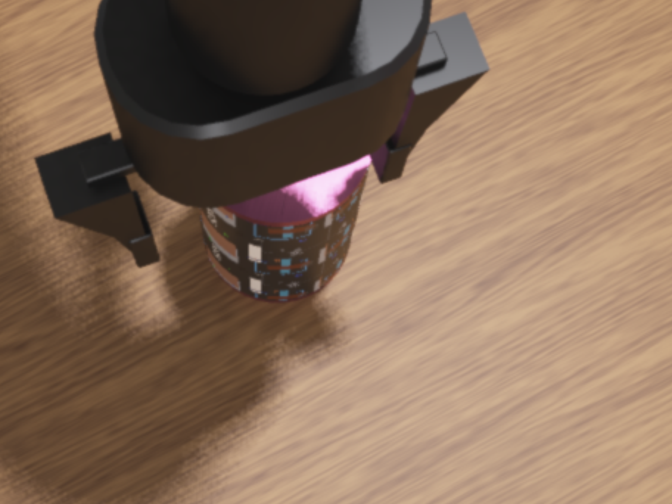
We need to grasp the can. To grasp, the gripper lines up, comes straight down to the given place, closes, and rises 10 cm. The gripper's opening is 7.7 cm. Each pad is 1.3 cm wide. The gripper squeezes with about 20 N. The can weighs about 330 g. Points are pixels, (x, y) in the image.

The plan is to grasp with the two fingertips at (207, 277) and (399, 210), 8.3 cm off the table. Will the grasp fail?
Yes
